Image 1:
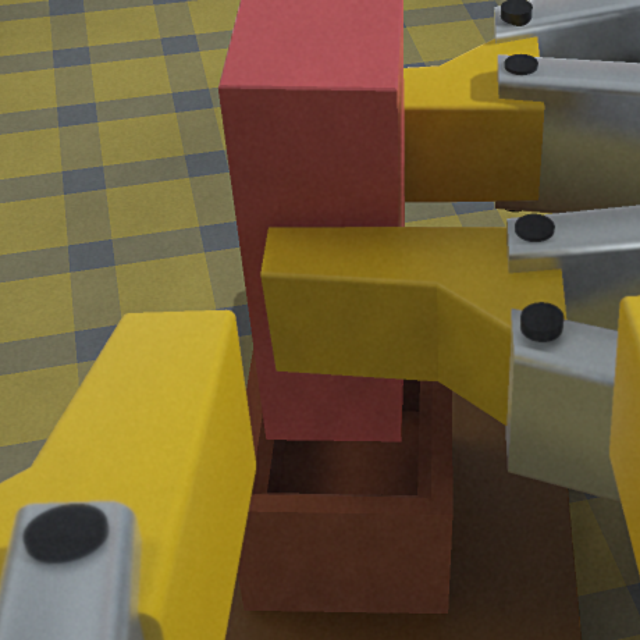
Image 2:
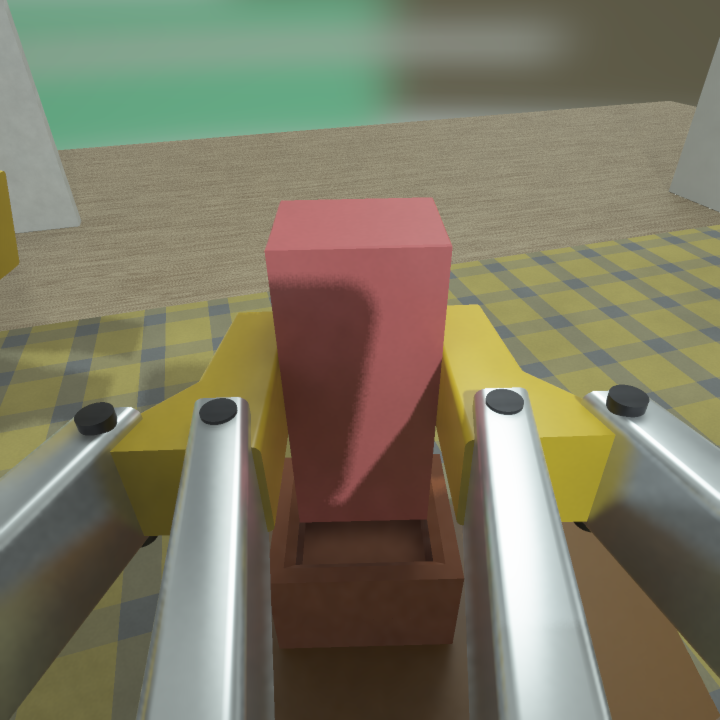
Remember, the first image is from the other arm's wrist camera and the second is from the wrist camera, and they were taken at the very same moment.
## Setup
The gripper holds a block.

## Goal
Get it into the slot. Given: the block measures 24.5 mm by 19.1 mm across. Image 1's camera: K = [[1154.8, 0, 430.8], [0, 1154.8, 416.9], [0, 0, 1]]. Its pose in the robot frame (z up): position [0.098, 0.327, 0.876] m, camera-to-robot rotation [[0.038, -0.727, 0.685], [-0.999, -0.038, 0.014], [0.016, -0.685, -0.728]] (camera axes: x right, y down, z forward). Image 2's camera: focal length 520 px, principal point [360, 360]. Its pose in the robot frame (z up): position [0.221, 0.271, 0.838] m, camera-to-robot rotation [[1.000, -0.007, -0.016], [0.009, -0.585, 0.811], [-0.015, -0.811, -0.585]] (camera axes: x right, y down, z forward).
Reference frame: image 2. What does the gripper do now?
It's lined up and straight, so guide it straight in.
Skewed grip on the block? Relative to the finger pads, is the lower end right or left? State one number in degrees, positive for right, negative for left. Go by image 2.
-1
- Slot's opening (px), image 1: [347, 417]
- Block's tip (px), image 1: [339, 380]
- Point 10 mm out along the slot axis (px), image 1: [344, 370]
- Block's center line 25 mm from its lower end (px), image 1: [330, 248]
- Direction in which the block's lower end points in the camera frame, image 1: [-0.01, 0.69, 0.73]
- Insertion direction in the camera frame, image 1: [-0.02, 0.69, 0.73]
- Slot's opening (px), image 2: [363, 511]
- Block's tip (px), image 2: [362, 483]
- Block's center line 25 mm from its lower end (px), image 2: [360, 389]
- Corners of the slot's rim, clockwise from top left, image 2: [302, 473], [421, 470], [433, 555], [294, 558]
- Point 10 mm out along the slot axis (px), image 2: [362, 479]
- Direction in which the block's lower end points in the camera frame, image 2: [0.01, 0.81, 0.58]
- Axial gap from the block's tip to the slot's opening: 7.9 mm
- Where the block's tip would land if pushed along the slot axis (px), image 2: [362, 507]
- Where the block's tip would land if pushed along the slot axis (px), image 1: [341, 417]
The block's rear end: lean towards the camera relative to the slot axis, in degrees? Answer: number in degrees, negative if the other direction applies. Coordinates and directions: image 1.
0
